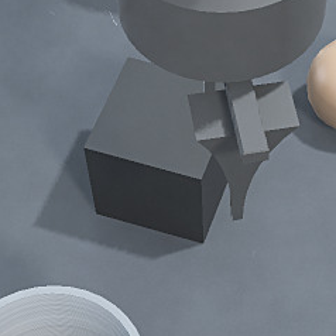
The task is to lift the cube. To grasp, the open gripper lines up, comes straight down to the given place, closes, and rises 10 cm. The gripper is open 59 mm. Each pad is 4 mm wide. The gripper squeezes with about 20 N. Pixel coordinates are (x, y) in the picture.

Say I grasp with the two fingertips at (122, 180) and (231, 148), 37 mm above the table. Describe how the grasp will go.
A finger hits the cube on the way in.
